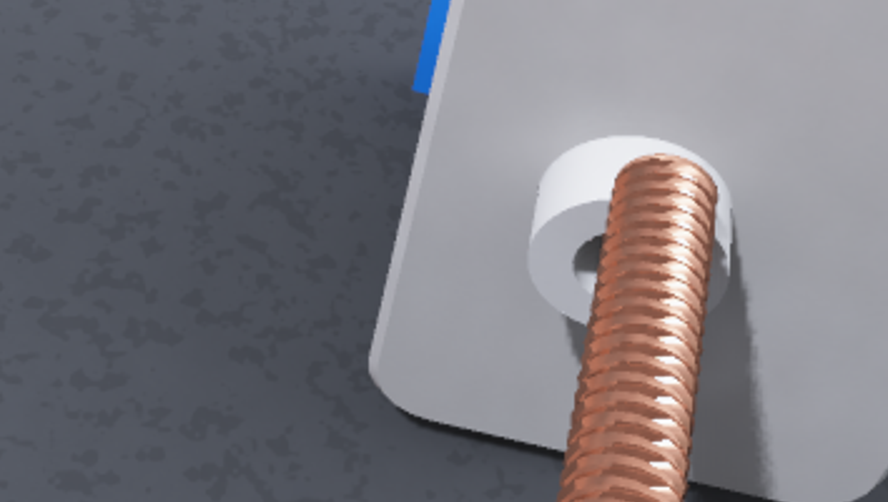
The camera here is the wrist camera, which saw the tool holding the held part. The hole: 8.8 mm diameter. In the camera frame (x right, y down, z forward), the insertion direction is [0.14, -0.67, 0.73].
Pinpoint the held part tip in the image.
(665, 188)
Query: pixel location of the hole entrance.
(627, 269)
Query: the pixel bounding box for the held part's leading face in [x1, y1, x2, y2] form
[614, 151, 717, 224]
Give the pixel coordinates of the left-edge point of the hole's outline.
(572, 263)
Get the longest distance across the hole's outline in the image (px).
111 px
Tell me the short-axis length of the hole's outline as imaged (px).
73 px
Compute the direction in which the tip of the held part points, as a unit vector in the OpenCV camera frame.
[0.18, -0.66, 0.73]
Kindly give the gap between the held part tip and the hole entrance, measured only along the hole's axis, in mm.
0.3 mm
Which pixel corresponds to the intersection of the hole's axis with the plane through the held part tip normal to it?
(627, 272)
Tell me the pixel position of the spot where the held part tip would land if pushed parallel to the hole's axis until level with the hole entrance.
(665, 185)
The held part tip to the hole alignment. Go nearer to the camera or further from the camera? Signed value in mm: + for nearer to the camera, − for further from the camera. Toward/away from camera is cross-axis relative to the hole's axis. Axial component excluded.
-9.8
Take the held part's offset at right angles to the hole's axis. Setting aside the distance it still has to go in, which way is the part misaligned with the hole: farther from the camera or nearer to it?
Nearer
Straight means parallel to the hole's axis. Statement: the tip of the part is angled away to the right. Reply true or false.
true
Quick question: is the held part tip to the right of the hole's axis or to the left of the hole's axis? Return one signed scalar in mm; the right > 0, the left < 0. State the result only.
2.3
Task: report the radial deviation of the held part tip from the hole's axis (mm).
10.0 mm
